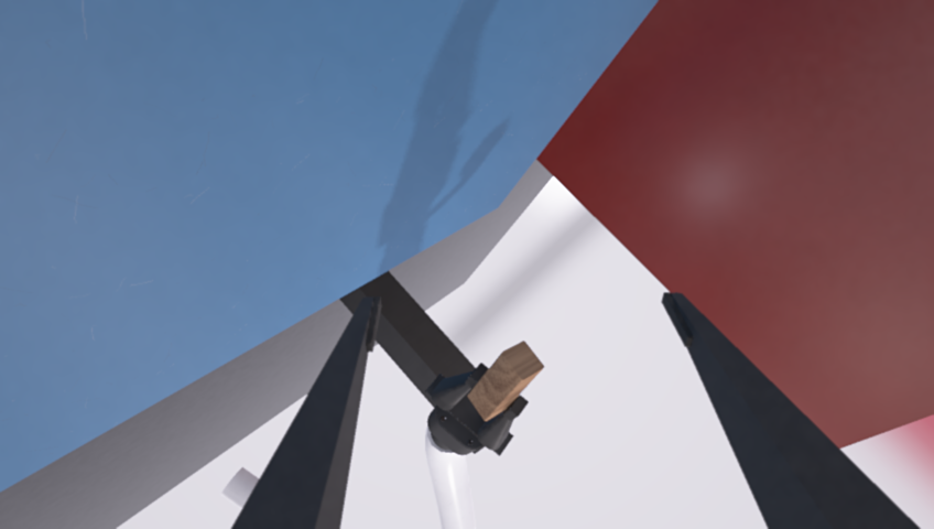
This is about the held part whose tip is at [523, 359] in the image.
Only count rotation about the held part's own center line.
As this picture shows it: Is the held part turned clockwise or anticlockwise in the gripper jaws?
clockwise
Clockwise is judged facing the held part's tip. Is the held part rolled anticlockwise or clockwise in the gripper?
clockwise
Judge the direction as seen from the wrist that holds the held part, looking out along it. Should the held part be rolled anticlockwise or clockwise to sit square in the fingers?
clockwise
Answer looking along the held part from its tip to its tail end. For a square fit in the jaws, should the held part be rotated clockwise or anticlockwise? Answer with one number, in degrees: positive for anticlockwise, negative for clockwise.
19
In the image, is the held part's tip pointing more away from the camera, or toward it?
toward
